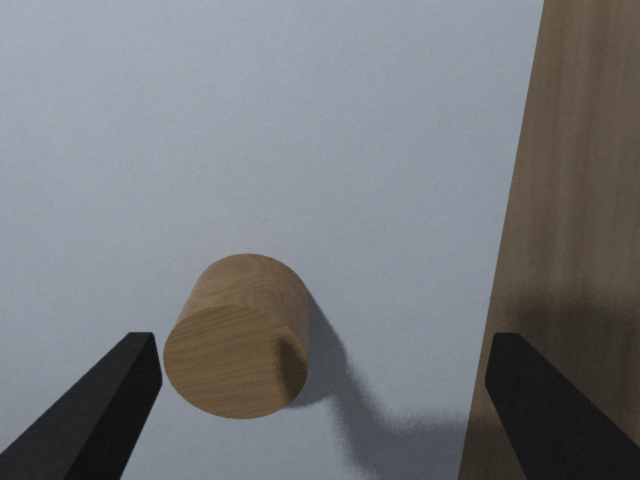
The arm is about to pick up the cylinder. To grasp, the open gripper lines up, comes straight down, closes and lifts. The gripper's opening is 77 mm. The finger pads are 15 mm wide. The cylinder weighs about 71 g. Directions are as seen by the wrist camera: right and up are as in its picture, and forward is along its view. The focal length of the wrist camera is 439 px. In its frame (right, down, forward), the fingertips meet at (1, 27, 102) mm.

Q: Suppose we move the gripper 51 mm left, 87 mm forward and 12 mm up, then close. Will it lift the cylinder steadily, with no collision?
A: No

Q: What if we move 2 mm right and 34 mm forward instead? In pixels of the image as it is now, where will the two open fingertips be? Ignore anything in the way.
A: (204, 327) and (451, 328)

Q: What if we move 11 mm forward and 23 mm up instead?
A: (174, 256) and (472, 256)
